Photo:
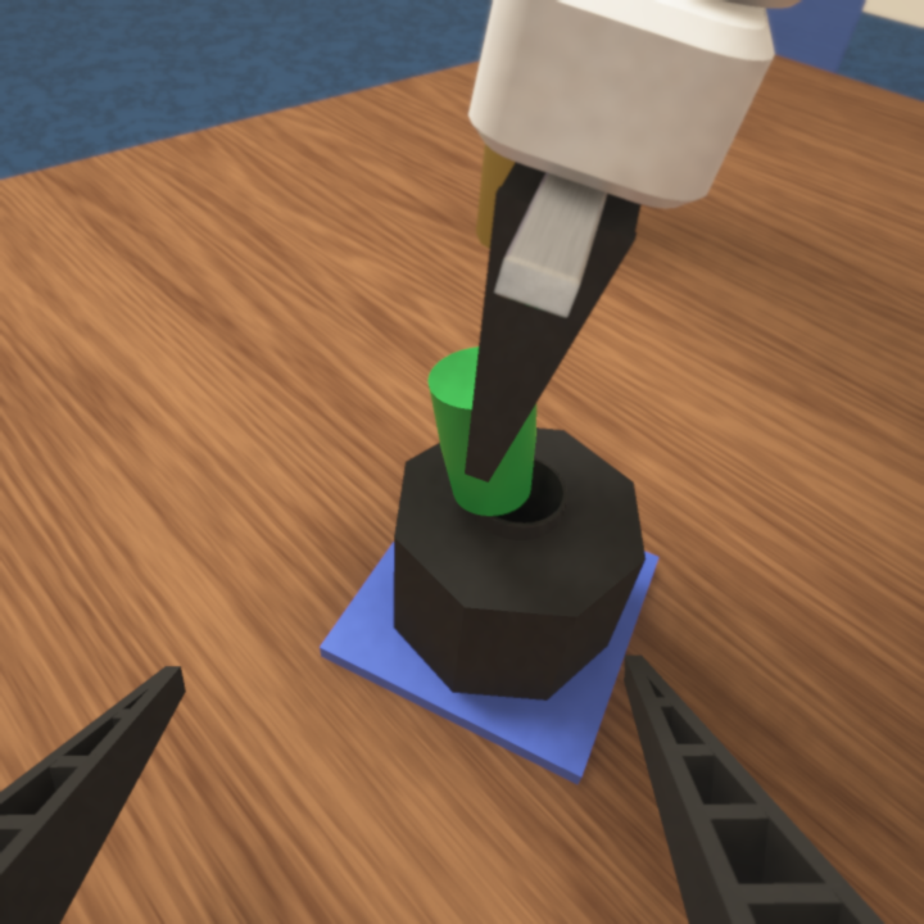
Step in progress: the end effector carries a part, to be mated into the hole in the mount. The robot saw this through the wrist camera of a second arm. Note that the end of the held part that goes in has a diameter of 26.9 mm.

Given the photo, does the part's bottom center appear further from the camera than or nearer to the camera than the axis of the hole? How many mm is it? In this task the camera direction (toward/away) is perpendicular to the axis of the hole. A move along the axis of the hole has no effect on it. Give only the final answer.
Nearer, 5.8 mm
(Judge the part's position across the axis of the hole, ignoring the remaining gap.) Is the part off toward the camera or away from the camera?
toward the camera
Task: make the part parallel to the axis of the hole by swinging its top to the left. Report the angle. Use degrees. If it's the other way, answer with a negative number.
-10
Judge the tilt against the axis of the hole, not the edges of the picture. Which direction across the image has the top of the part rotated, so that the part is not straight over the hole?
Left
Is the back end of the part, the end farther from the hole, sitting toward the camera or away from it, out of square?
Away from it
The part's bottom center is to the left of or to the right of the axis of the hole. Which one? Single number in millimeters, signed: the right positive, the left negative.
-7.8
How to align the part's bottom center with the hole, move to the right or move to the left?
Right
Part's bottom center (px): (491, 487)
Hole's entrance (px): (518, 487)
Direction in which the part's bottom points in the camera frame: [0.09, 0.75, 0.66]
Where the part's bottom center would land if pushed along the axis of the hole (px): (490, 497)
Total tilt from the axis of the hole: 10°
